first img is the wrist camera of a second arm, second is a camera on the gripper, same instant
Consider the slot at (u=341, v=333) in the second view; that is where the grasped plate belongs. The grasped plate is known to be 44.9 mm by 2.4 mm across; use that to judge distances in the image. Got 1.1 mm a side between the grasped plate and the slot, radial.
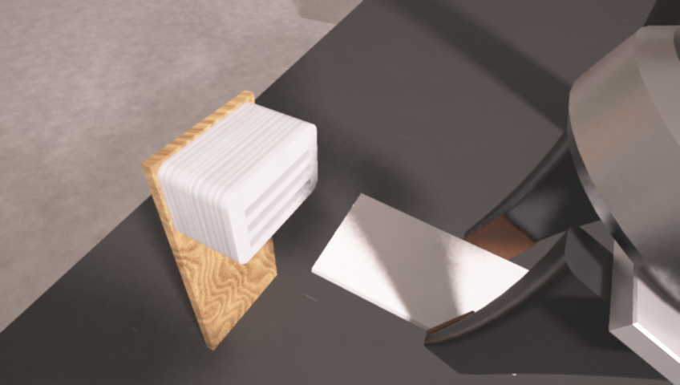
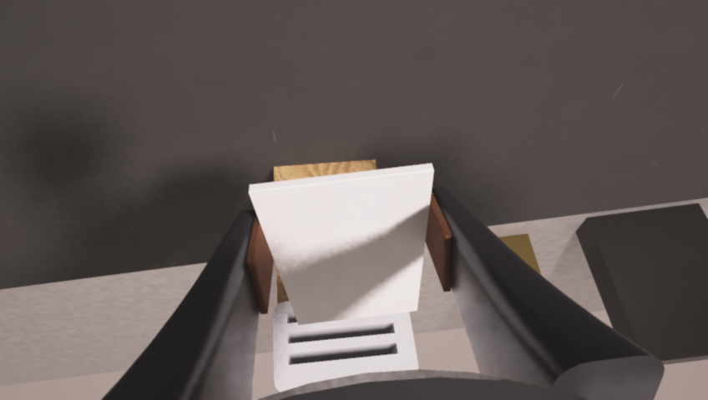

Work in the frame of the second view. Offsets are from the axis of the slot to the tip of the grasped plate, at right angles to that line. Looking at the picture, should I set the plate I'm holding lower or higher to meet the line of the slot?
higher

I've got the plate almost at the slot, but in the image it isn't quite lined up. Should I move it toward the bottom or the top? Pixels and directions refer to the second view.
top

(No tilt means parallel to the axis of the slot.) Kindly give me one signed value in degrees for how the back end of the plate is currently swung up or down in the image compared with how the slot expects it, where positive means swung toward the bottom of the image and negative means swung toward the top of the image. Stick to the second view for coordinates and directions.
-8°

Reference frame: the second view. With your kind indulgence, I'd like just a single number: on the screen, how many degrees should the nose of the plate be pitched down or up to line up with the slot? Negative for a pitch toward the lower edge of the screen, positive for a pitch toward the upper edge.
+8°

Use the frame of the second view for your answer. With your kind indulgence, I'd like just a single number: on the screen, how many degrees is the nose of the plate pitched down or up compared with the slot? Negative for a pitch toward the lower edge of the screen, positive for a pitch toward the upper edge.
-8°

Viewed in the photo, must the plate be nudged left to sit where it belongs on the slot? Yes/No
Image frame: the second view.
Yes

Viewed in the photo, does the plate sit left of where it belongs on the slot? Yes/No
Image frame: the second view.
No

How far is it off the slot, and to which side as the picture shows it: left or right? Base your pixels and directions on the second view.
5.8 mm to the right

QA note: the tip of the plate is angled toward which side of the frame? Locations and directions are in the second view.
Right

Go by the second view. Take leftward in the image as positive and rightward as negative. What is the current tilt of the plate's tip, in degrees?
-5°

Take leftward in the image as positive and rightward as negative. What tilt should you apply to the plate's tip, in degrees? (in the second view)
5°
